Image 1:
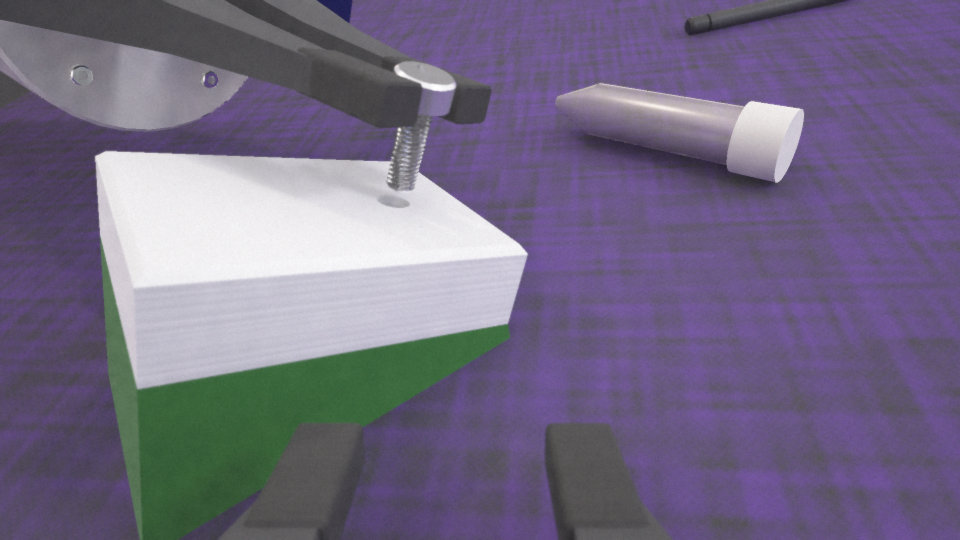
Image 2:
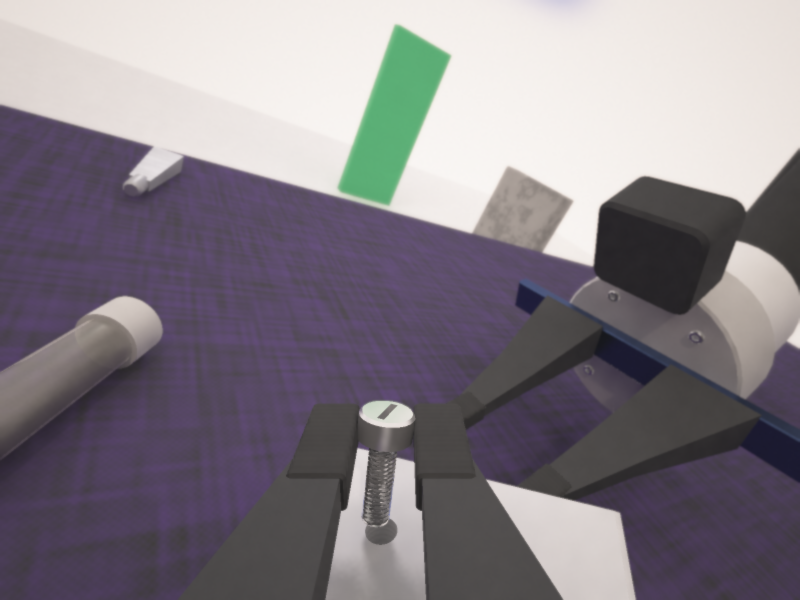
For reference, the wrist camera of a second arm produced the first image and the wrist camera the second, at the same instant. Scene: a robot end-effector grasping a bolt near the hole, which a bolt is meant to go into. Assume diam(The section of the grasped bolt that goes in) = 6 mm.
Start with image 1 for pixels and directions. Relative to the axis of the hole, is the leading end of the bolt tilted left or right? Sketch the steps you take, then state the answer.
Leading end at x=400, y=185
20 mm back along its center line: x=421, y=92
If it were straight, that would be at x=417, y=85
The difference has a component of 5.6 px right
At about 5.45 px/mm, that's 5.6 / 5.45 = 1.0 mm
Its tail end leans asin(1.0 / 20) = 3° that way, so its leading end points left
So: Left

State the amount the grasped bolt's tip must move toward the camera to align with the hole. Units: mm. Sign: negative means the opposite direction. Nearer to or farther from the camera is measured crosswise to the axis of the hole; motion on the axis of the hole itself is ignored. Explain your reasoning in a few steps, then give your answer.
Image 1: leading end at x=400, y=185, hole at x=393, y=201
Image 2: leading end at x=375, y=518, hole at x=381, y=530
Let g be the gap along the axis, d the offset away from image 1's camera, and s the offset to the right in image 1
s ≈ 0.8 mm
In image 1 it looks 3.4 mm out along the axis: 0.94 g + 0.34 d = 3.4
In image 2 it looks -1.2 mm across the axis (right is positive): -0.81 d - 0.58 s = -1.2
Solving: g = 3.3 mm, d = 0.9 mm
So: 0.9

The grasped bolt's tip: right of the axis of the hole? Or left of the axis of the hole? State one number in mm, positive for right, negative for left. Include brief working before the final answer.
Leading end at x=400, y=185, hole at x=393, y=201
Gap along the axis ≈ 3.3 mm
Pushed straight in, it lands at x=397, y=200
Its miss has a component of 4.0 px right
Scale that way ≈ 4.95 px/mm
Offset = 4.0 / 4.95 = 0.8 mm
So: 0.8

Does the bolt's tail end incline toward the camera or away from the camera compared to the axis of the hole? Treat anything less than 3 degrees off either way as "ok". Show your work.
If it were straight, the bolt would be seen about 72° from end-on
It's seen about 61° from end-on
Its tail end leans 72 - 61 = 11° toward the camera, so its leading end points away from the camera
So: Toward

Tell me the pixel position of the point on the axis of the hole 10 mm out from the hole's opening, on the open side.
x=401, y=154

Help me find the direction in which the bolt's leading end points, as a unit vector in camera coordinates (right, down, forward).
[-0.28, 0.77, 0.57]

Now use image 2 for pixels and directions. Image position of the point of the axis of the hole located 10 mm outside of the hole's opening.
x=380, y=492

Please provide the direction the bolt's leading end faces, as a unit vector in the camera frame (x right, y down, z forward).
[-0.12, 0.98, 0.14]

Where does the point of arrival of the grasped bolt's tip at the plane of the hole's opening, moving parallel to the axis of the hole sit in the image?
x=375, y=530
